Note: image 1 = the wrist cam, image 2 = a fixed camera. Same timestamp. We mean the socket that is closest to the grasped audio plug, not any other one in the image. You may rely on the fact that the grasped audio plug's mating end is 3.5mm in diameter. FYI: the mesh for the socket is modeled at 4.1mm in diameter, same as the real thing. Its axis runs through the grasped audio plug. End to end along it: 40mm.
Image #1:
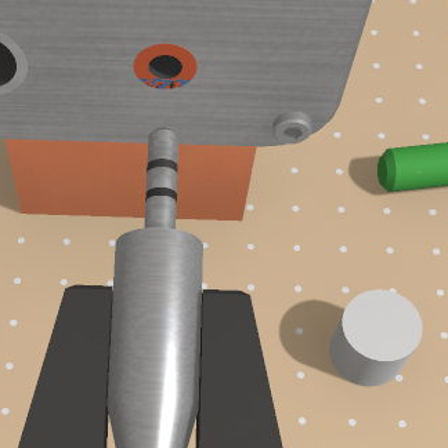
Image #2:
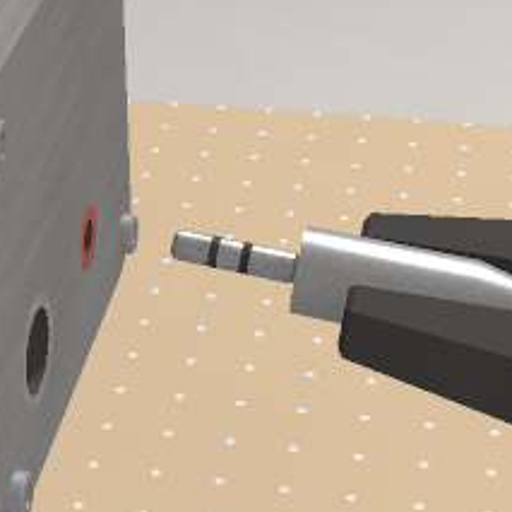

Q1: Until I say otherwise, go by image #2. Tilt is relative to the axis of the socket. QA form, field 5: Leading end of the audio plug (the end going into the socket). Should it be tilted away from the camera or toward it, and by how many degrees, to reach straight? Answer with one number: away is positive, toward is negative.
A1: 4°

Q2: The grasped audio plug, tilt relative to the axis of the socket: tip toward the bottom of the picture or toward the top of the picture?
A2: up

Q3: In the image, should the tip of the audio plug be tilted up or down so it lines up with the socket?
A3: down
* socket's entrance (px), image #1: (165, 67)
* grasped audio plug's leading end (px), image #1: (163, 133)
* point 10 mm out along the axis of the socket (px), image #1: (162, 136)
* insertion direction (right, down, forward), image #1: [0.05, -0.94, 0.35]
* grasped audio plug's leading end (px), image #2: (173, 243)
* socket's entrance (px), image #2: (88, 237)
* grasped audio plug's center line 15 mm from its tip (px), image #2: (307, 271)
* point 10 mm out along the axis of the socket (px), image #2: (175, 245)
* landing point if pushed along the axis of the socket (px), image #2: (88, 235)
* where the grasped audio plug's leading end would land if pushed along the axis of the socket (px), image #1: (166, 65)
